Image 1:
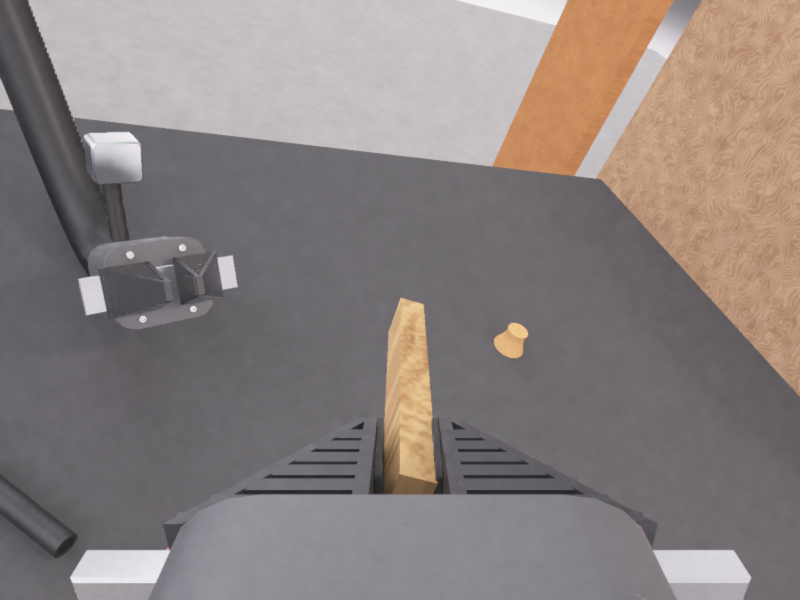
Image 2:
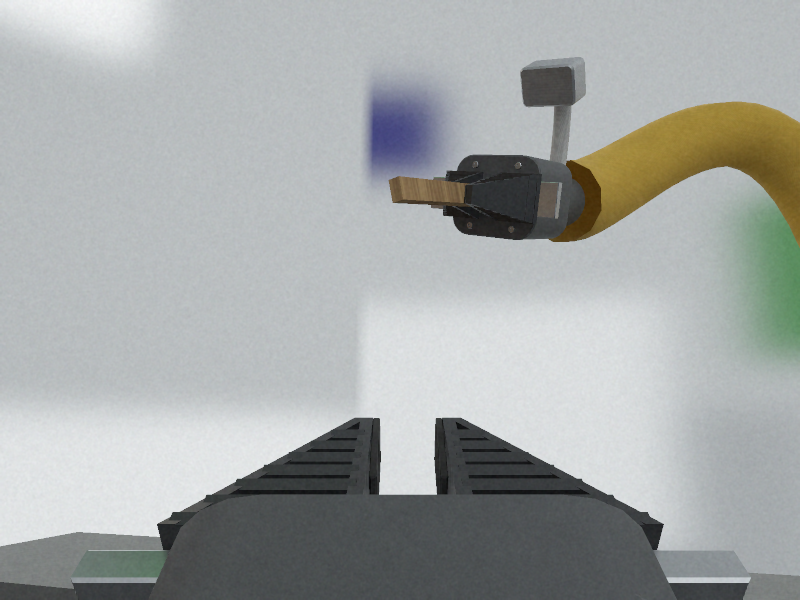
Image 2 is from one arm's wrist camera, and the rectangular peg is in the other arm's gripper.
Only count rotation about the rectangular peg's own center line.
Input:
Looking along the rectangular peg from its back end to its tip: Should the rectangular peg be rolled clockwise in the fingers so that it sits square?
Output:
no
